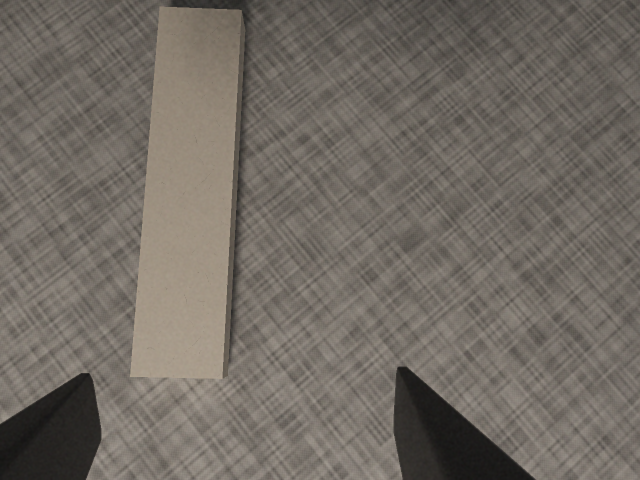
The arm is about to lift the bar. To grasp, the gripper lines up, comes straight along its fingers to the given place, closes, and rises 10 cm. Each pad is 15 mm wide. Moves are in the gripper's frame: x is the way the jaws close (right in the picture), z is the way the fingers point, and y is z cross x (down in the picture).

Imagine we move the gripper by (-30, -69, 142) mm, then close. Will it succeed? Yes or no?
Yes

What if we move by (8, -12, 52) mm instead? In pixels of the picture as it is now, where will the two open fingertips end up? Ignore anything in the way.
(183, 251) and (393, 248)
